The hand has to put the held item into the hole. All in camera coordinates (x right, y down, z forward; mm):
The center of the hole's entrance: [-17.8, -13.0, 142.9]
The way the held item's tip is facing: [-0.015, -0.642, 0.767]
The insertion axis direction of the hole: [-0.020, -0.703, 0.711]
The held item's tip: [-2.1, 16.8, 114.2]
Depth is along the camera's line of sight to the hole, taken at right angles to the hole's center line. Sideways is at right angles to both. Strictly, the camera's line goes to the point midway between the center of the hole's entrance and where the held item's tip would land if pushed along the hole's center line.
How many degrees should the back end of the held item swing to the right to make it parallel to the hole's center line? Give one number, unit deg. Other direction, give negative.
0.7

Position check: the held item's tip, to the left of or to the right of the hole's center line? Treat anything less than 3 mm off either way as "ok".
Right

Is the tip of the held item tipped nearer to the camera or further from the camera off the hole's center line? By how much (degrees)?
4.7° further
